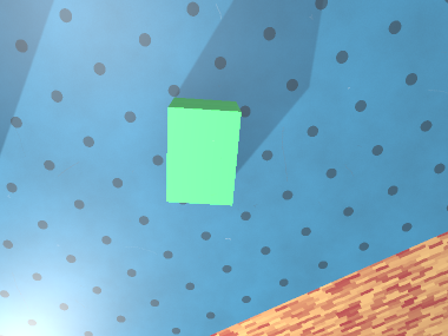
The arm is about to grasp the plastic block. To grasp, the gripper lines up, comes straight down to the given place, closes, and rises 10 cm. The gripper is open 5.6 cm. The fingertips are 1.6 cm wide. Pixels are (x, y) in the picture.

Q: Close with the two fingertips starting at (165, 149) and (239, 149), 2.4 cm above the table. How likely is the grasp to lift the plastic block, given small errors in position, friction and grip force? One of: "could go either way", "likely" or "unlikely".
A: likely
